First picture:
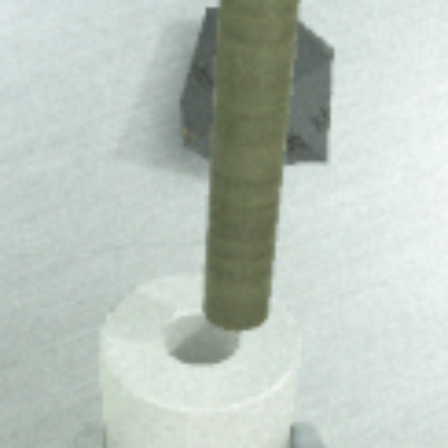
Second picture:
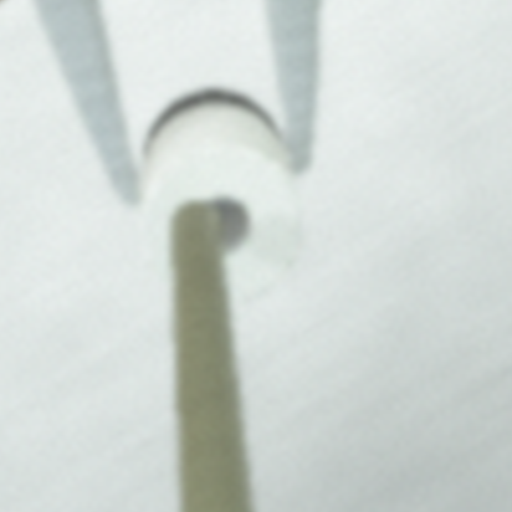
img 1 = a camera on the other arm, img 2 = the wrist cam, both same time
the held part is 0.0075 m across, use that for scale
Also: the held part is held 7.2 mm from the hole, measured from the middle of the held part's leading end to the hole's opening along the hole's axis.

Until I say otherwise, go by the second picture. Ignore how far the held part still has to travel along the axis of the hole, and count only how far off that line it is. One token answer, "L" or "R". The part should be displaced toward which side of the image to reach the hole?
R

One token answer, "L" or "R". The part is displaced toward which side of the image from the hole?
L

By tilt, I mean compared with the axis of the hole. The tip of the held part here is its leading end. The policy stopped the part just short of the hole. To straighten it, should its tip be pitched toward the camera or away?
Its tip should be pitched away from the camera.

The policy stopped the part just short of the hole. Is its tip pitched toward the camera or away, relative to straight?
Its tip is pitched toward the camera.

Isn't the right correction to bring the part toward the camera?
No

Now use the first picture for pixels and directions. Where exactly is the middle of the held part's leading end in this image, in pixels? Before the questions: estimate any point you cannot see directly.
(235, 309)

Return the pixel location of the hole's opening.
(200, 336)

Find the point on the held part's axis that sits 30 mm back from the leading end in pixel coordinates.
(254, 71)

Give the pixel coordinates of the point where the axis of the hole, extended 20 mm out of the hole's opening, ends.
(206, 202)

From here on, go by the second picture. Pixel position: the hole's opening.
(222, 227)

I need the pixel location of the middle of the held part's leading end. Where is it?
(195, 225)

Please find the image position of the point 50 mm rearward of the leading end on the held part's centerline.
(205, 361)

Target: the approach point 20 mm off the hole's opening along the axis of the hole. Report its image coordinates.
(227, 267)

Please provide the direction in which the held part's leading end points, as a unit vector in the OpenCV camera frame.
[-0.01, -0.48, 0.88]

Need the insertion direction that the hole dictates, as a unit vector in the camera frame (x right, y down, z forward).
[-0.01, -0.44, 0.90]

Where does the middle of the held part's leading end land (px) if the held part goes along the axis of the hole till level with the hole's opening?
(194, 211)

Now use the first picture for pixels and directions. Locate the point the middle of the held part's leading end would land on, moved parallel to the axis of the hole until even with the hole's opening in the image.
(232, 355)
